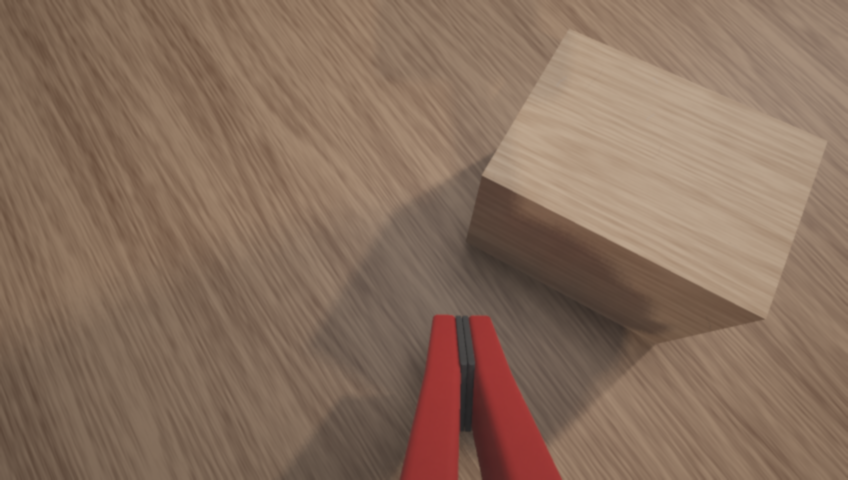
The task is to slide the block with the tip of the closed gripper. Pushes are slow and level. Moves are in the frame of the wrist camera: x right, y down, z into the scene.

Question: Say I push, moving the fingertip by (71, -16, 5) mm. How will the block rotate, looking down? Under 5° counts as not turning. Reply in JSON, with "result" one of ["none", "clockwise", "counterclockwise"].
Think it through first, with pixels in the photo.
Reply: The push goes from (460, 345) to (679, 292).
In the photo, it goes mostly right.
The center of mass is at (616, 199). Projected to the push's height, it's at (612, 203).
The push's line passes below the center of mass.
Pushing right, below the center of mass, turns it counterclockwise.
Answer: {"result": "counterclockwise"}
